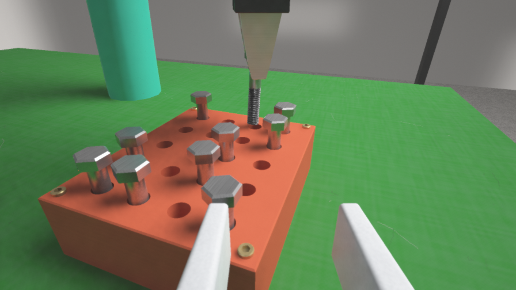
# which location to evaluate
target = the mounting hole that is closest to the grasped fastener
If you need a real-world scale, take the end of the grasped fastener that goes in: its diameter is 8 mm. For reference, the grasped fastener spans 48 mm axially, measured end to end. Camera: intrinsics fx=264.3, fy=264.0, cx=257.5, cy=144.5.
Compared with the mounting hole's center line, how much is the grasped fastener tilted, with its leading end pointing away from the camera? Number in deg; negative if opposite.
+1
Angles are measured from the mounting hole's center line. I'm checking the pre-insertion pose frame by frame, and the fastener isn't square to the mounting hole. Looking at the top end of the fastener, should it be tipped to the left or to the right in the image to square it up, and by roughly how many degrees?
To the left, about 2°
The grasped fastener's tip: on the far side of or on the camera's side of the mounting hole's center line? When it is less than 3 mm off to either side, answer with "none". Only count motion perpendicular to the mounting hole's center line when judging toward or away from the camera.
none
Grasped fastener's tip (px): (252, 123)
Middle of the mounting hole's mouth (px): (254, 126)
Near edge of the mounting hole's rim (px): (254, 129)
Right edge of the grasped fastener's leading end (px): (258, 123)
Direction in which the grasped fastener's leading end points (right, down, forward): [-0.06, 0.87, 0.49]
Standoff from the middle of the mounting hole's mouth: 2.5 mm
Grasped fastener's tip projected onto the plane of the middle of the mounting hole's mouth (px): (252, 126)
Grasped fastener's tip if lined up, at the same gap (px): (254, 123)
